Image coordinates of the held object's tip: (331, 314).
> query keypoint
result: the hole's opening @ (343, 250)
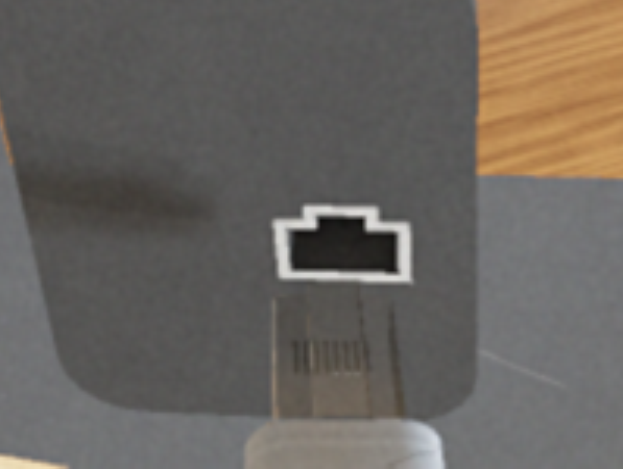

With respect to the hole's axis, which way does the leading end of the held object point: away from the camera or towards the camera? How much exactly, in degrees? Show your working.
Leading end at (331, 314)
10 mm back along its center line: (337, 407)
If it were straight, that would be at (325, 409)
The difference has a component of 2.4 px towards the camera
At about 6.59 px/mm, that's 2.4 / 6.59 = 0.4 mm
Its rear end leans asin(0.4 / 10) = 2° that way, so its leading end points away from the camera
Final answer: away, 2°

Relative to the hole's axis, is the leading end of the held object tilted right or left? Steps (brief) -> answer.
Leading end at (331, 314)
10 mm back along its center line: (337, 407)
If it were straight, that would be at (325, 409)
The difference has a component of 12.1 px right
At about 10.82 px/mm, that's 12.1 / 10.82 = 1.1 mm
Its rear end leans asin(1.1 / 10) = 6° that way, so its leading end points left
Final answer: left

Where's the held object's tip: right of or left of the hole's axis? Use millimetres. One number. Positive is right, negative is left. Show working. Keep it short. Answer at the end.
Leading end at (331, 314), hole at (343, 250)
Gap along the axis ≈ 10.8 mm
Pushed straight in, it lands at (336, 225)
Its miss has a component of 8.1 px left
Scale that way ≈ 9.41 px/mm
Offset = 8.1 / 9.41 = 0.9 mm
Final answer: -0.9

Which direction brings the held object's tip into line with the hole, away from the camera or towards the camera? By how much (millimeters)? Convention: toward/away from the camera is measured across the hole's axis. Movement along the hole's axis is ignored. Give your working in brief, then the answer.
Leading end at (331, 314), hole at (343, 250)
Gap along the axis ≈ 10.8 mm
Pushed straight in, it lands at (336, 225)
Its miss has a component of 24.6 px towards the camera
Scale that way ≈ 6.32 px/mm
Offset = 24.6 / 6.32 = 3.9 mm
Final answer: away, 3.9 mm

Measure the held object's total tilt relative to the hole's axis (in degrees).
7°
